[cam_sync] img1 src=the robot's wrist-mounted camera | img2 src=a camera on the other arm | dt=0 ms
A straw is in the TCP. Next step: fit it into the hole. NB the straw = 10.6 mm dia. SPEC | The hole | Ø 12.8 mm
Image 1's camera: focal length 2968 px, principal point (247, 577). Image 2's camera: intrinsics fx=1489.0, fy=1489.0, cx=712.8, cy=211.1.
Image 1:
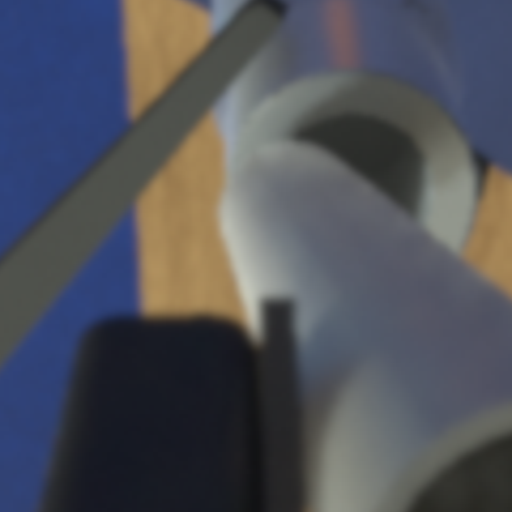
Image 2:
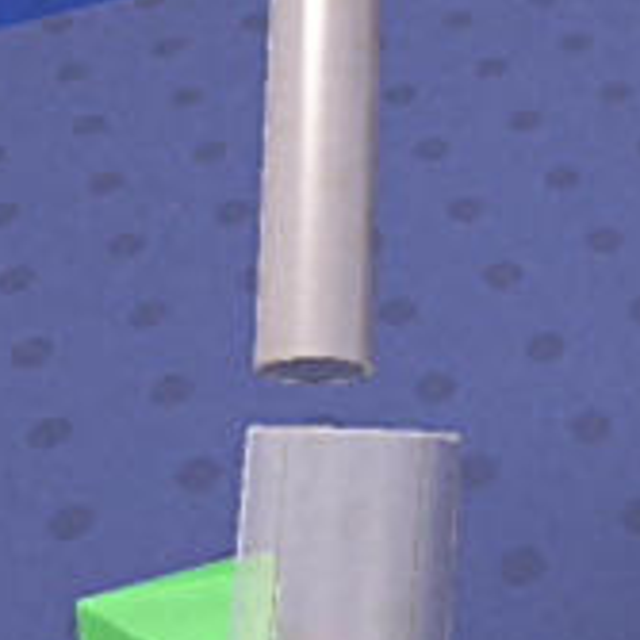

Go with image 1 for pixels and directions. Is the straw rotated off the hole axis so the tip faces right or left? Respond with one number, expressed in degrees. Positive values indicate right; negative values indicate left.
-2
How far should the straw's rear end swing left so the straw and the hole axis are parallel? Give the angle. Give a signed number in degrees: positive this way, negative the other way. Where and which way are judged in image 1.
2
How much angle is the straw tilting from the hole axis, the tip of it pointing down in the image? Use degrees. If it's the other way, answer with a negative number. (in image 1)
10
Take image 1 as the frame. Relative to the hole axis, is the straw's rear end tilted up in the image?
yes
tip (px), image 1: (290, 212)
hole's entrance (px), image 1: (351, 195)
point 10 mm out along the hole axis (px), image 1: (356, 226)
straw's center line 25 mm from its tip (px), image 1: (307, 236)
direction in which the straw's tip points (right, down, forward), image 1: [-0.03, -0.19, 0.98]
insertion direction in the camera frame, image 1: [0.00, -0.35, 0.94]
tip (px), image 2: (314, 369)
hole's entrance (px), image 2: (356, 431)
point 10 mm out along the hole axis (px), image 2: (364, 325)
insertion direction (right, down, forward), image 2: [-0.03, 0.98, -0.18]
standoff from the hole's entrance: 5.4 mm
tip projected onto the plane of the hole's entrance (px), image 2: (309, 429)
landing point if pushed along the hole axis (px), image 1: (289, 196)
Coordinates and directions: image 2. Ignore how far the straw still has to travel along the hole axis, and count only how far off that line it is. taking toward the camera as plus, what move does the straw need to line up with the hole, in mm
-2.2 mm
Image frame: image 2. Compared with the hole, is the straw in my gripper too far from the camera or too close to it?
It's too close to the camera.
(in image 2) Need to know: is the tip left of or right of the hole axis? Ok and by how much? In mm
4.2 mm left
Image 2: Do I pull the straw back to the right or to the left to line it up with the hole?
right
